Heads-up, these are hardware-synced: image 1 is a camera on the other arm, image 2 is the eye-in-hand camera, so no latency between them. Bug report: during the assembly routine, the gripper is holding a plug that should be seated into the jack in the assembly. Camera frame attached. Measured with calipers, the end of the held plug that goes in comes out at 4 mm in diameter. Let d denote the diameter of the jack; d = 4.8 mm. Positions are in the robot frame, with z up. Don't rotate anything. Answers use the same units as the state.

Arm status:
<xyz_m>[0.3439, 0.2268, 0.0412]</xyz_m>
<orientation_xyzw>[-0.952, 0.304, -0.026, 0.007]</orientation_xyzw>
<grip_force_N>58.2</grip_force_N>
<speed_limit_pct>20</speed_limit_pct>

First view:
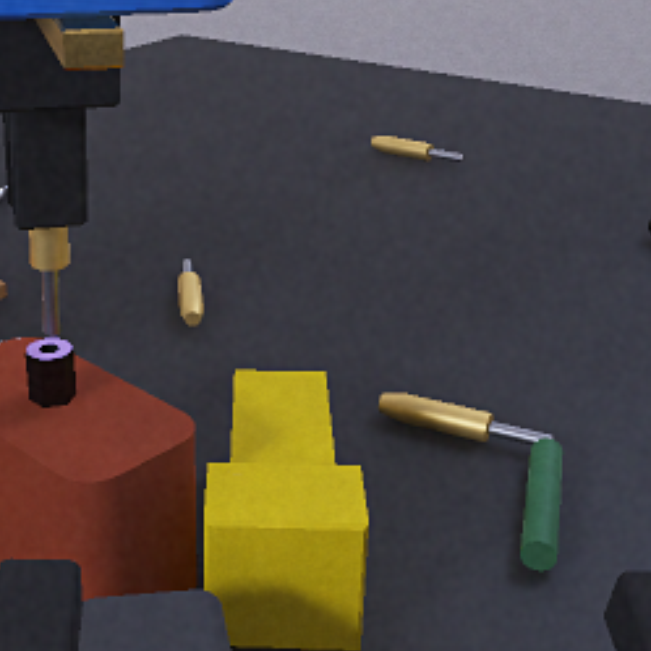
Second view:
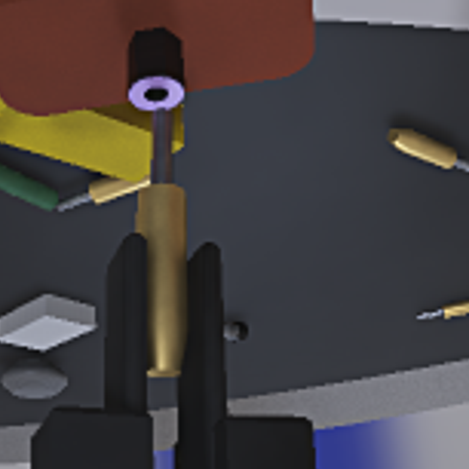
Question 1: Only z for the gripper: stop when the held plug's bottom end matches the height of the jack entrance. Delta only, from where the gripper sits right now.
[0.0000, 0.0000, -0.0030]

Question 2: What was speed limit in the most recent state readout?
20%
